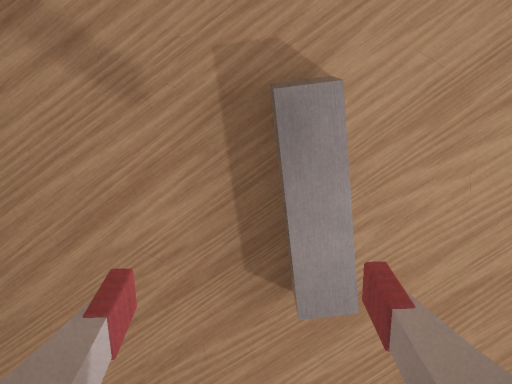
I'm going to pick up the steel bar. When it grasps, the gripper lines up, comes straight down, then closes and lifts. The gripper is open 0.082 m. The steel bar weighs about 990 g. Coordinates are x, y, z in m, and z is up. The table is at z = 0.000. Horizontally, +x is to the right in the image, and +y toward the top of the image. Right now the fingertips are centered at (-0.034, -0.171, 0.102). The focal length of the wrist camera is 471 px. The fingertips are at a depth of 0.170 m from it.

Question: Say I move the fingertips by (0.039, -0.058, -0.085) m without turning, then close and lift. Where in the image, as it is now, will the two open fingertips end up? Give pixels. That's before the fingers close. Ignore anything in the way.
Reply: (244, 304) and (387, 300)

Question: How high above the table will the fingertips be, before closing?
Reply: 0.017 m

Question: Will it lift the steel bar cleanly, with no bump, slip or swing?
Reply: No
